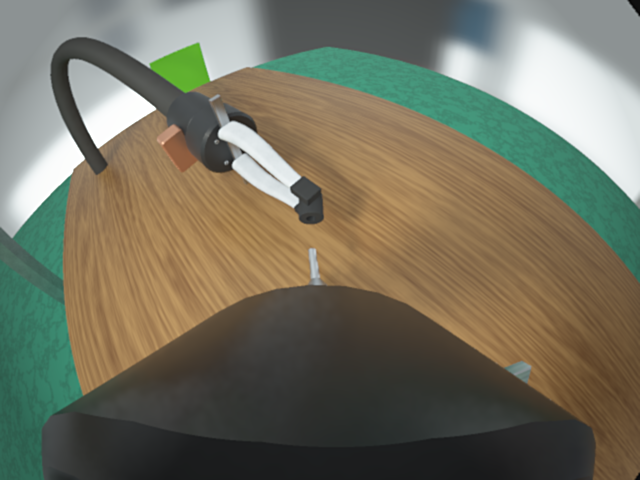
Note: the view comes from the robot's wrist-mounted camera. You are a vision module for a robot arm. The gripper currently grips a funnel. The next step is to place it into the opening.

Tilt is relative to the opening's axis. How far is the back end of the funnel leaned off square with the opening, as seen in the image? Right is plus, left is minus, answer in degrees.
5°

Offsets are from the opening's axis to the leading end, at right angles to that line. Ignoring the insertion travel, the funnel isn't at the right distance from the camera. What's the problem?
It's too close to the camera.
